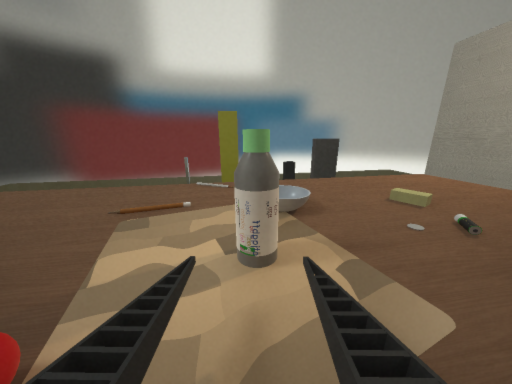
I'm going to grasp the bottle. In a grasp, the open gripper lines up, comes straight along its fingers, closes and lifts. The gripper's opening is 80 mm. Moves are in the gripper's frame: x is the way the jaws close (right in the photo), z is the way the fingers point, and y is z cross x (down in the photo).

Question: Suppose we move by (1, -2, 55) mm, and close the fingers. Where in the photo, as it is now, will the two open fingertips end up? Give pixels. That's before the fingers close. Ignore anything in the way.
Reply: (213, 224) and (292, 224)

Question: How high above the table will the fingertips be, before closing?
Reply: 54 mm

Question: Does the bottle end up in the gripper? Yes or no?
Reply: No

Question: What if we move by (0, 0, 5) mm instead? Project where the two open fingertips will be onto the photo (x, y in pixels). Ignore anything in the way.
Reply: (197, 255) and (301, 255)

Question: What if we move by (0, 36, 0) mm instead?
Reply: (199, 298) and (300, 299)

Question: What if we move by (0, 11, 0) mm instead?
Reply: (196, 271) and (302, 272)

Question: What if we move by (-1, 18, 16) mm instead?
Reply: (202, 266) and (297, 266)
